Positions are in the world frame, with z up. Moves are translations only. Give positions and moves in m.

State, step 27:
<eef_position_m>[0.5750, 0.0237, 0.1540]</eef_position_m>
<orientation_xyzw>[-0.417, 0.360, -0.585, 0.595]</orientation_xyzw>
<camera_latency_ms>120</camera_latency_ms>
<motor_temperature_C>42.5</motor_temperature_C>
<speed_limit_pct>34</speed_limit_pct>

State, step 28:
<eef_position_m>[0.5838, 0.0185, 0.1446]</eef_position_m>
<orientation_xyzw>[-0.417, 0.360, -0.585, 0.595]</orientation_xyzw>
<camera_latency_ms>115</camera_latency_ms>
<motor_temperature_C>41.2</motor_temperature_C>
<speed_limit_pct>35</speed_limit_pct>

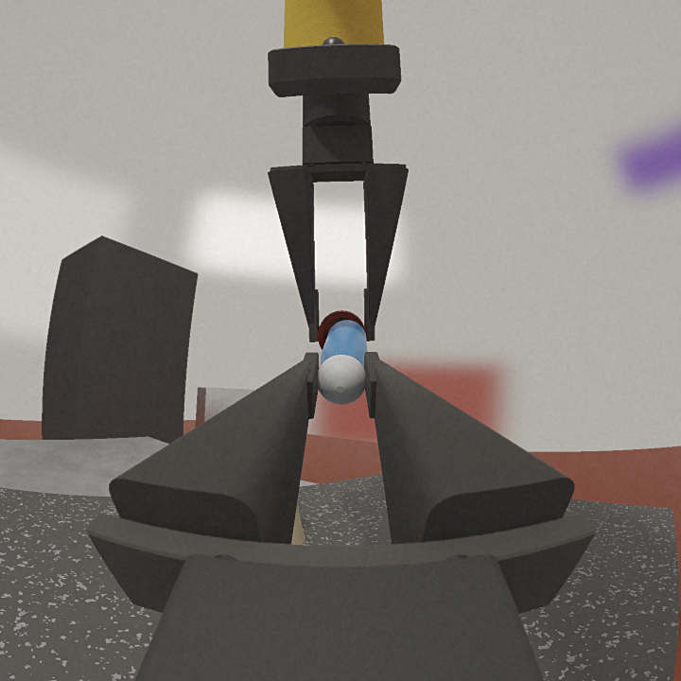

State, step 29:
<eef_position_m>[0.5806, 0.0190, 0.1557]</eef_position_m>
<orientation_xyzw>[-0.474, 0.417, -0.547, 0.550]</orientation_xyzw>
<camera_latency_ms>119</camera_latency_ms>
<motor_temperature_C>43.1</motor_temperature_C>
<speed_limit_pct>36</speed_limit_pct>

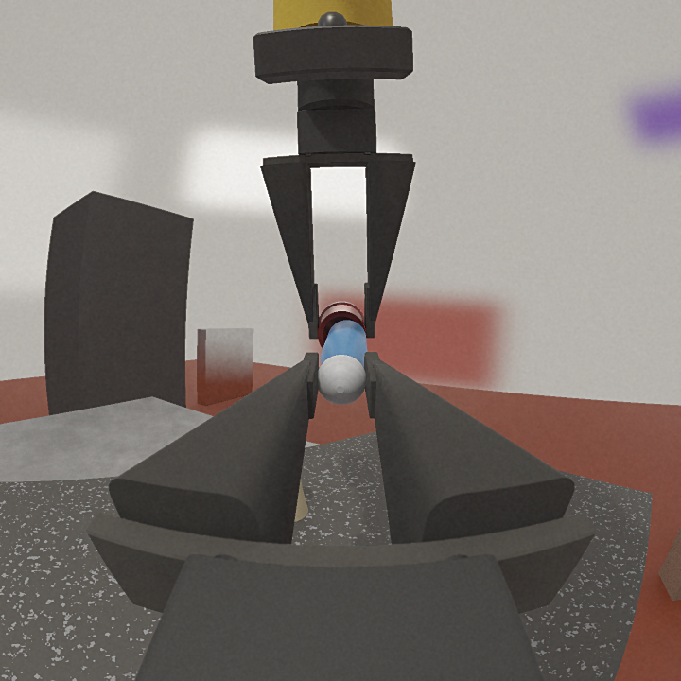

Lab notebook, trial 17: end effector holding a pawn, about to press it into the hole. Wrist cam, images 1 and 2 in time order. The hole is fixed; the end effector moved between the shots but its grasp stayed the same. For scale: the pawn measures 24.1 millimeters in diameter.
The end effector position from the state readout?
[0.5806, 0.0190, 0.1557]
